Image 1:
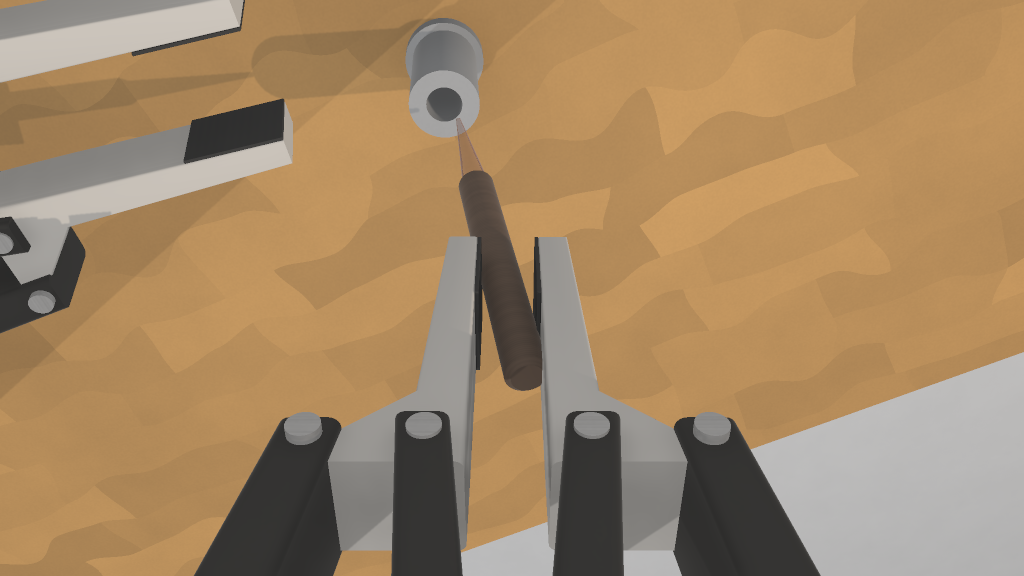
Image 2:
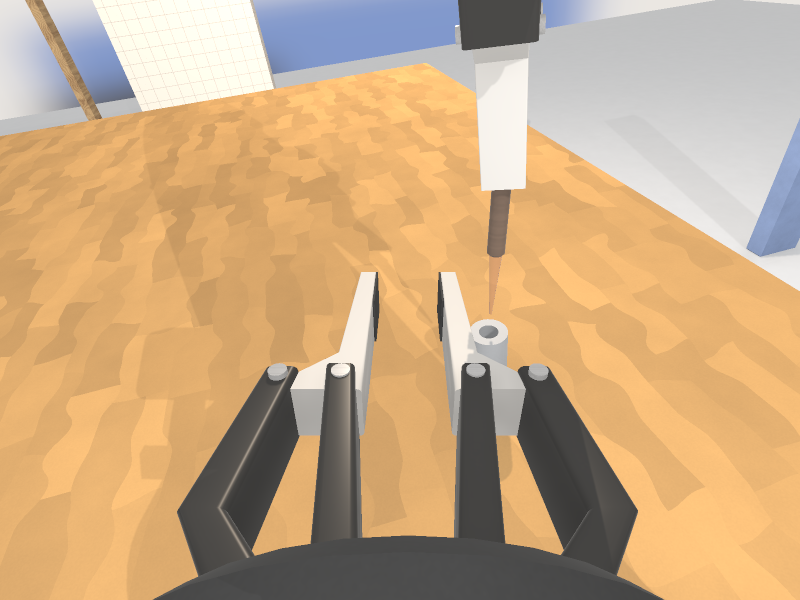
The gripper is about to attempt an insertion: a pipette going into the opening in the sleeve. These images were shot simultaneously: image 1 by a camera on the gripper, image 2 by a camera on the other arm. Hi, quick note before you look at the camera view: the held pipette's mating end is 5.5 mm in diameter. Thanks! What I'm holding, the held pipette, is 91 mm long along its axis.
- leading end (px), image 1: (458, 119)
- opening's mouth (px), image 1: (444, 104)
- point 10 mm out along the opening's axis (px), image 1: (444, 120)
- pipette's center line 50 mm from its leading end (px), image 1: (489, 235)
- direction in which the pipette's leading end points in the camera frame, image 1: [-0.17, -0.60, 0.78]
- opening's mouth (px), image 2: (488, 331)
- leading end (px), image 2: (490, 313)
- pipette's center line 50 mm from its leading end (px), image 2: (499, 209)
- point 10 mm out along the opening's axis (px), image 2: (488, 315)
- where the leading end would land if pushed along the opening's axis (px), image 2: (490, 326)
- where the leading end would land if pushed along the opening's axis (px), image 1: (458, 107)
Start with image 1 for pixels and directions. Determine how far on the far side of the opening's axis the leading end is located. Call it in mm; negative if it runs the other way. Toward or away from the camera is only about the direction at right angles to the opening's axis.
0.6
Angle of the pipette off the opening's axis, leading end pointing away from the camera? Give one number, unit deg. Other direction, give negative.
-3
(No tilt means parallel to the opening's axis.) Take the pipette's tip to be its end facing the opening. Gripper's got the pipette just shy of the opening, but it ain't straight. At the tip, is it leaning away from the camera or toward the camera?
Toward
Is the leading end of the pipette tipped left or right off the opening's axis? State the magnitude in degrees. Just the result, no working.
left, 6°
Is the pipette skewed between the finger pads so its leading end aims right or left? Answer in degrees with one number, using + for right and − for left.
-10
